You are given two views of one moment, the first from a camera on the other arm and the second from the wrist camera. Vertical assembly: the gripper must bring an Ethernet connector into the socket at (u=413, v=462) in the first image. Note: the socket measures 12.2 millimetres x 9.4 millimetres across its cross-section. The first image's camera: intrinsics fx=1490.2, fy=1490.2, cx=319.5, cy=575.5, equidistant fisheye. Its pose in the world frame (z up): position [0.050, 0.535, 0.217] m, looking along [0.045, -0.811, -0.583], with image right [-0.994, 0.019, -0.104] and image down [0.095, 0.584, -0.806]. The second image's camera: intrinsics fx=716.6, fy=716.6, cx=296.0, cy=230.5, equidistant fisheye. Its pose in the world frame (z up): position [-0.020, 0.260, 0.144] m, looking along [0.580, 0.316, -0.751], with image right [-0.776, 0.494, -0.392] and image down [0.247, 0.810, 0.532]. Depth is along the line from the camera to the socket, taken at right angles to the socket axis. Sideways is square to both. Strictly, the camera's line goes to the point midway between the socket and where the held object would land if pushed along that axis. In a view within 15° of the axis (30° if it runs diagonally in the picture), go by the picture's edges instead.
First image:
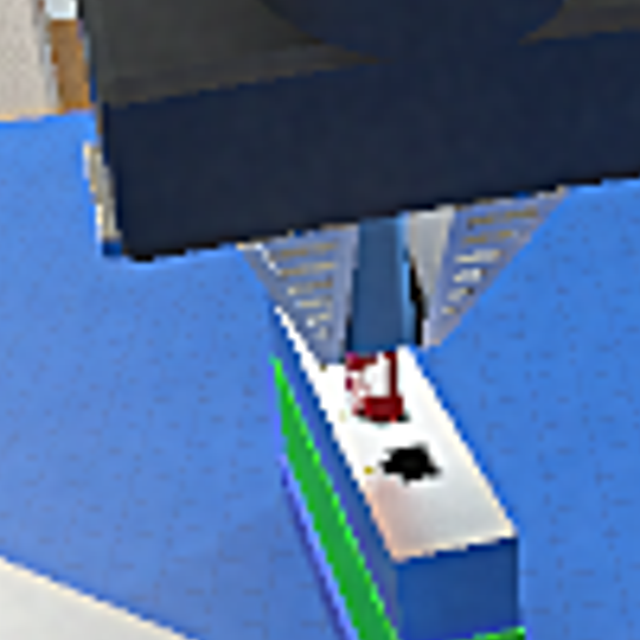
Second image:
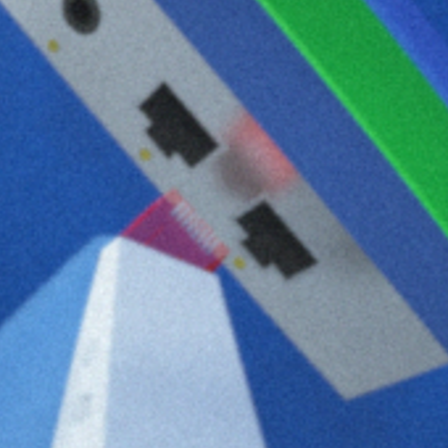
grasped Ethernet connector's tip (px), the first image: (379, 405)
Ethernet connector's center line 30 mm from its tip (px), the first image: (366, 263)
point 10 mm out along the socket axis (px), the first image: (409, 417)
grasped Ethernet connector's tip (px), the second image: (189, 228)
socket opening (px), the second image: (276, 240)
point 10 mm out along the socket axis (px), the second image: (246, 280)
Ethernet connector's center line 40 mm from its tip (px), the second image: (7, 430)
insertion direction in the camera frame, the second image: [0.39, -0.53, 0.75]
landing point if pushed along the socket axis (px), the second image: (217, 199)
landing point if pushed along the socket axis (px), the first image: (382, 441)
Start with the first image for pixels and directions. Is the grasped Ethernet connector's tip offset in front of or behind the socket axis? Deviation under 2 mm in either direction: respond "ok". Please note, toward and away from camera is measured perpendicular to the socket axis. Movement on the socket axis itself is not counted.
behind
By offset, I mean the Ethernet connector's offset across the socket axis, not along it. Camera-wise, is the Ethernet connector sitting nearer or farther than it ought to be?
farther
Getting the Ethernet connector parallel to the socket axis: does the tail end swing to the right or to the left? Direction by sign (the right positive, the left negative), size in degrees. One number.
-1
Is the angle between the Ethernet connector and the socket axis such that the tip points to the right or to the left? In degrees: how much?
left, 1°
